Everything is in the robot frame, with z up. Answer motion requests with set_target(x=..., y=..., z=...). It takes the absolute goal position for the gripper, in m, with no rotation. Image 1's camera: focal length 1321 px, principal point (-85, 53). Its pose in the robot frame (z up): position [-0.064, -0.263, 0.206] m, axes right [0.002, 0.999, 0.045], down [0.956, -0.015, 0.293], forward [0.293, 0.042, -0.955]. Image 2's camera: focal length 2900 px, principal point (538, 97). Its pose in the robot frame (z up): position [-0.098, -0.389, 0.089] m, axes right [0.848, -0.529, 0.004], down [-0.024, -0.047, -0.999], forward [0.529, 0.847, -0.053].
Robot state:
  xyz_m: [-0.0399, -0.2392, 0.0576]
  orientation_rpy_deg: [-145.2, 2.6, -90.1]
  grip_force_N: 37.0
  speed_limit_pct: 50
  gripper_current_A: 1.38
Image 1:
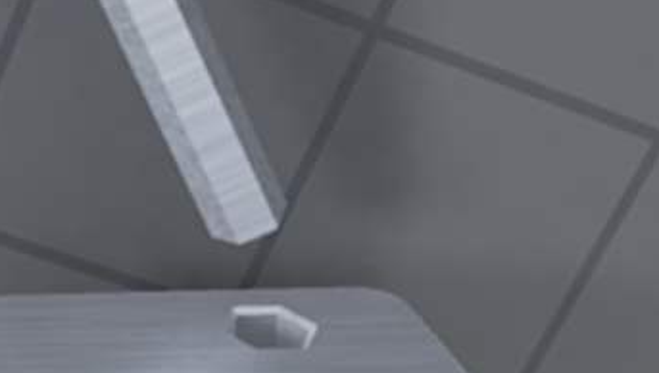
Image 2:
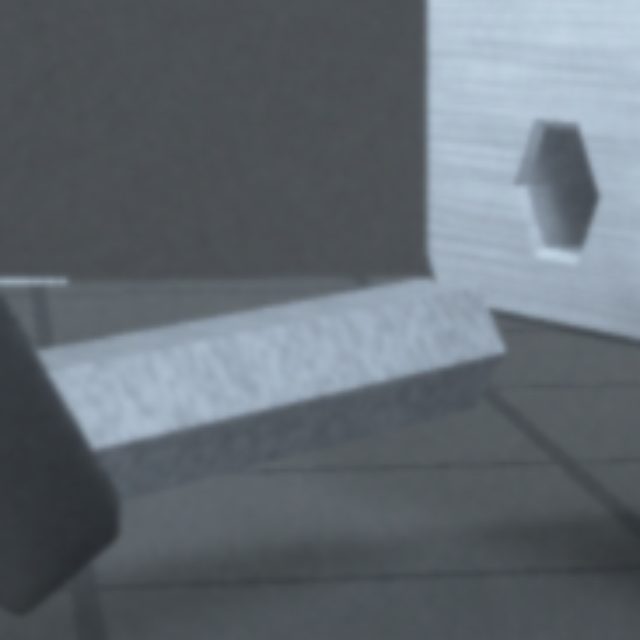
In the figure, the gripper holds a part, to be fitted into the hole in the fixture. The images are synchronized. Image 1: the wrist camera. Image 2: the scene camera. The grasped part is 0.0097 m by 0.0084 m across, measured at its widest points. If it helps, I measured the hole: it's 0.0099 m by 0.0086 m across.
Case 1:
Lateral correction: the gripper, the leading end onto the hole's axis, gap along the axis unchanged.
set_target(x=-0.0399, y=-0.2396, z=0.0678)

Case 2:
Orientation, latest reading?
[-145.2, 2.6, -90.1]
